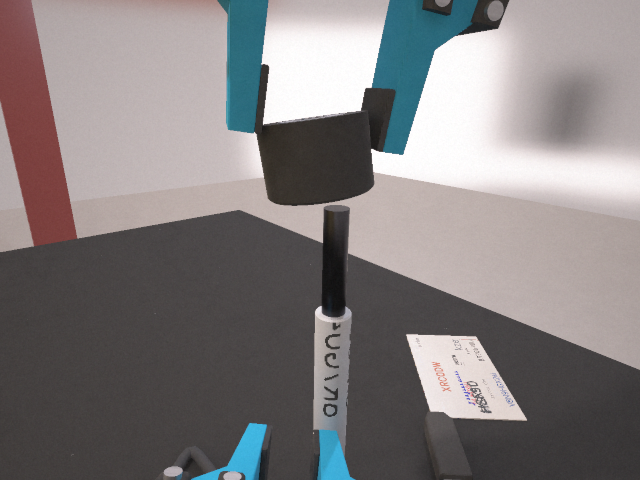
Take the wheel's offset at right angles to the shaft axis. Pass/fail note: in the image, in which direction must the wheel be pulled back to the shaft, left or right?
Right
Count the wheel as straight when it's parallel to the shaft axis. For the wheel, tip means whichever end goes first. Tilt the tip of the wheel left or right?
Left
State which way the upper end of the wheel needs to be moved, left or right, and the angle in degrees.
Right, 9 degrees
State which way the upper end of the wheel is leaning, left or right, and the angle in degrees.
Left, 9 degrees
